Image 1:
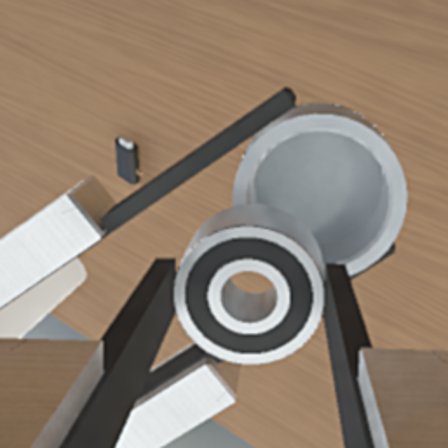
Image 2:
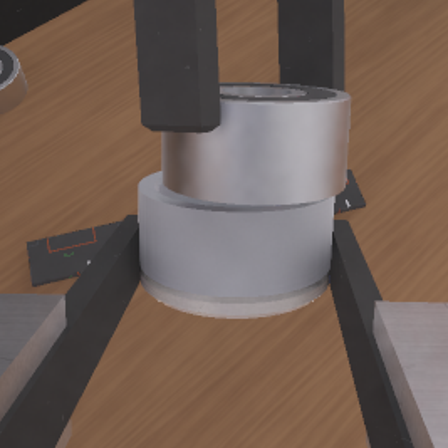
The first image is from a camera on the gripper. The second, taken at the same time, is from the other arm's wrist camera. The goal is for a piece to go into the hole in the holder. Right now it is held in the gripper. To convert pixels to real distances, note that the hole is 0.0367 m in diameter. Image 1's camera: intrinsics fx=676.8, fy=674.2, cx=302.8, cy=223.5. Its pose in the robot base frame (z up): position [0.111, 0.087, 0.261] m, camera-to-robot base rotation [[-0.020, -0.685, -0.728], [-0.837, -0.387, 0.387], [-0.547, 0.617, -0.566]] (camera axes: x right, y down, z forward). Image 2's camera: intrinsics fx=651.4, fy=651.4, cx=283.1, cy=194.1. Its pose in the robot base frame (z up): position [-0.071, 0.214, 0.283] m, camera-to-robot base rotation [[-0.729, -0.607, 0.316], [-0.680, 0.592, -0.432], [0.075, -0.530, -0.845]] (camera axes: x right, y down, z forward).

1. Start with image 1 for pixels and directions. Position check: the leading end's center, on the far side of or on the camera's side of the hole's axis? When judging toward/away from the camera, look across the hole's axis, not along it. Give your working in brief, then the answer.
Image 1: leading end at (254,269), hole at (319,200)
Image 2: leading end at (254,180), hole at (237,184)
Let g be the gap along the axis, d the offset away from image 1's camera, and s the offset to the right in image 1
s ≈ -15.6 mm
In image 1 it looks 16.7 mm out along the axis: 0.28 g + 0.95 d + 0.15 s = 16.7
In image 2 it looks 0.9 mm out along the axis: 0.97 g - 0.16 d + 0.18 s = 0.9
Solving: g = 6.8 mm, d = 18.0 mm
Answer: Far side
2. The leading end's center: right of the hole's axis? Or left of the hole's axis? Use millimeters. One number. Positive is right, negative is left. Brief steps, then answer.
Leading end at (254,269), hole at (319,200)
Gap along the axis ≈ 6.9 mm
Pushed straight in, it lands at (256,260)
Its miss has a component of 58.6 px left
Scale that way ≈ 3.76 px/mm
Offset = 58.6 / 3.76 = 15.6 mm
Answer: -15.6
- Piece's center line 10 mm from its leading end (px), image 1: (251,284)
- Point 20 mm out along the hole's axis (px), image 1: (321,224)
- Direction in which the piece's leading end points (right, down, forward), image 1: [0.00, -0.31, 0.95]
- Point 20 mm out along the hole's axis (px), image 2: (239,98)
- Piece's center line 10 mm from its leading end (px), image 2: (256,130)
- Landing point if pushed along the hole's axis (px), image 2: (253,213)
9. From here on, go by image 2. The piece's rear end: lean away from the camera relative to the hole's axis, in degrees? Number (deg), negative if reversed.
0
